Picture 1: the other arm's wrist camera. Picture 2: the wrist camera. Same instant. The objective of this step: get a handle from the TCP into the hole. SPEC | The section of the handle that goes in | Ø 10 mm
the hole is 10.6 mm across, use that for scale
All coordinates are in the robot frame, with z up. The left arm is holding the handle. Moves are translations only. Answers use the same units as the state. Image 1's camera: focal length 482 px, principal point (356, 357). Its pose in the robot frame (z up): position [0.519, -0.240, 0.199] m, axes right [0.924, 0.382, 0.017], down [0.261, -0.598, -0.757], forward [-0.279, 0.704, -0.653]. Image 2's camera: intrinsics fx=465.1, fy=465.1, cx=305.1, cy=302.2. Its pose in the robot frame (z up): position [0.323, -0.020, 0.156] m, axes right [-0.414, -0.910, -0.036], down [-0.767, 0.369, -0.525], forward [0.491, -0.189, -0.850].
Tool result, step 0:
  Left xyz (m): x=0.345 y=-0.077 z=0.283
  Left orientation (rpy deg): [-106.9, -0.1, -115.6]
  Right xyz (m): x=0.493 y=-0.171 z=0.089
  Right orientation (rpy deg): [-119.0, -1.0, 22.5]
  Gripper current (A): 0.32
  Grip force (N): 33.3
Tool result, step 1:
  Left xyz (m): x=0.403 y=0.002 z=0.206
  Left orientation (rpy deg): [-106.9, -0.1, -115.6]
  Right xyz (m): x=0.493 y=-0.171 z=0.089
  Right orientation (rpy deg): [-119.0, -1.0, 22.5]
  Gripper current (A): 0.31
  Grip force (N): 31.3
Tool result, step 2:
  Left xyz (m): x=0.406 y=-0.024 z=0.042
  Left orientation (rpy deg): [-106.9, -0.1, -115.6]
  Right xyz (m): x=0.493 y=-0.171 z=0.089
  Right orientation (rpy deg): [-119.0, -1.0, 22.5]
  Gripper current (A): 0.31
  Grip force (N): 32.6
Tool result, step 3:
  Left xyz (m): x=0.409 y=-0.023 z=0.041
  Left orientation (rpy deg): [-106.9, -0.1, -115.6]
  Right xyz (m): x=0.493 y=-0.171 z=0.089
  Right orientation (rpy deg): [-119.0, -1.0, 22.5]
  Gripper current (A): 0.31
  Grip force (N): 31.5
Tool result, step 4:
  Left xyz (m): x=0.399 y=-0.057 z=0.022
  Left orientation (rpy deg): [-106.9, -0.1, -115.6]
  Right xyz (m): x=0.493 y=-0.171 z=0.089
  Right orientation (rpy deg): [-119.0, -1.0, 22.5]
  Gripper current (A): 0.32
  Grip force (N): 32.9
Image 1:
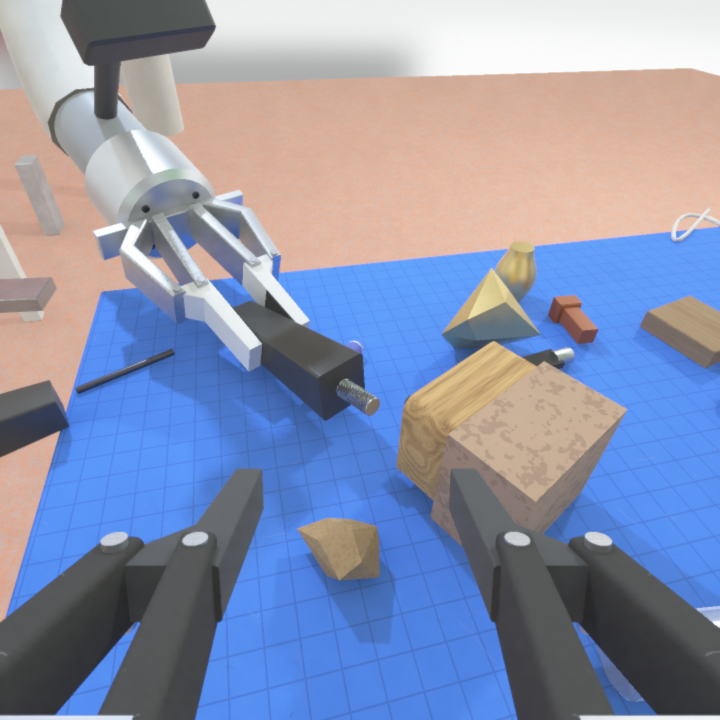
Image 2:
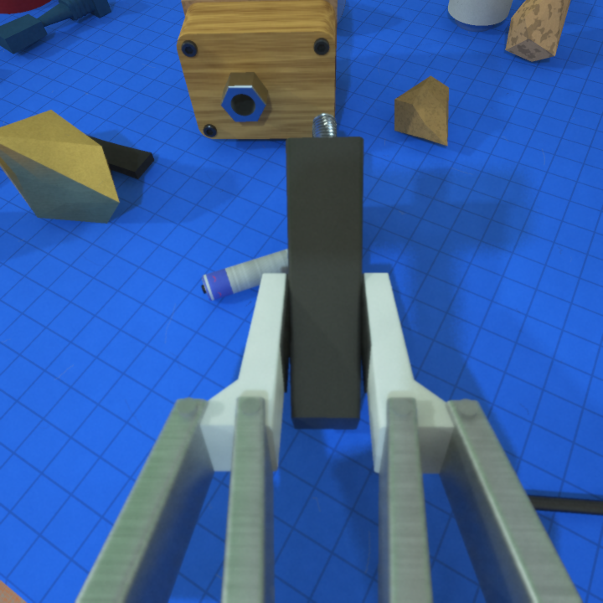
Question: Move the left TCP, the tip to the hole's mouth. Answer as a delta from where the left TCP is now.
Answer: x=0.026 y=0.026 z=0.000
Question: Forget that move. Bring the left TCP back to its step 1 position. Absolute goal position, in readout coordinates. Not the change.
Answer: x=0.403 y=0.002 z=0.206
